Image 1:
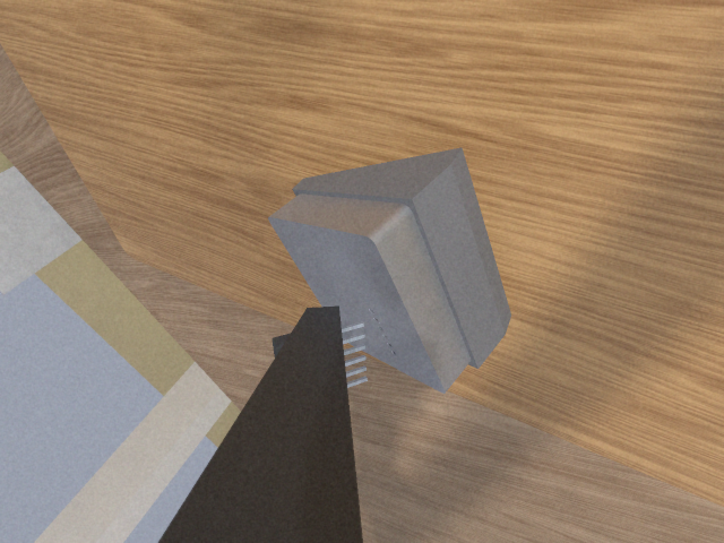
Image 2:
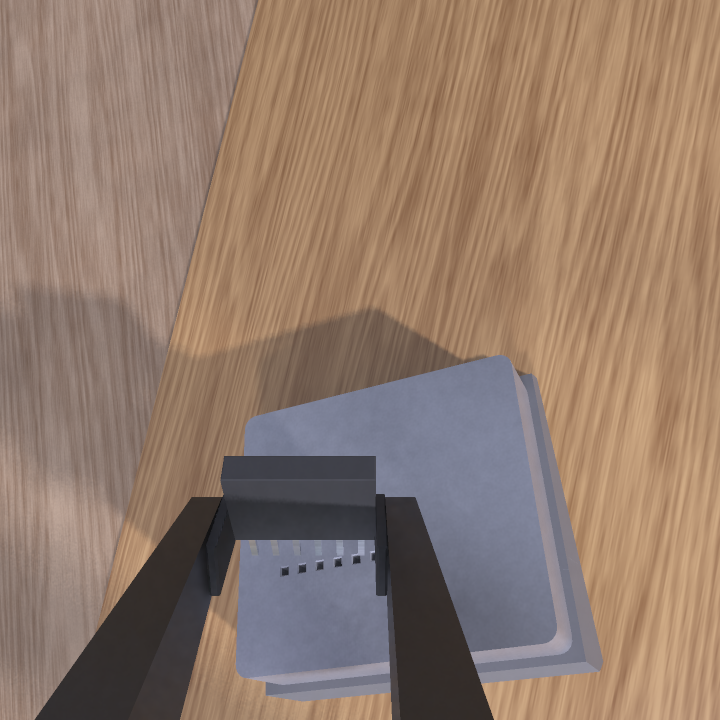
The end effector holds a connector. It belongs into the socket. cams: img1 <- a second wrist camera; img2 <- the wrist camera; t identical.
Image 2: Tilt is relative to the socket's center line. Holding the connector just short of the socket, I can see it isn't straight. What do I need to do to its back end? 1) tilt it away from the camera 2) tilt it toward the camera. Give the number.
1

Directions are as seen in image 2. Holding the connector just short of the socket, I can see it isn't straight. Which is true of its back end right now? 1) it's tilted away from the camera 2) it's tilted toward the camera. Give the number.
2

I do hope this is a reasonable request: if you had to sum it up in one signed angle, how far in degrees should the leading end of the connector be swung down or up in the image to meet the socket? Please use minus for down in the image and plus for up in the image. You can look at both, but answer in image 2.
+23°
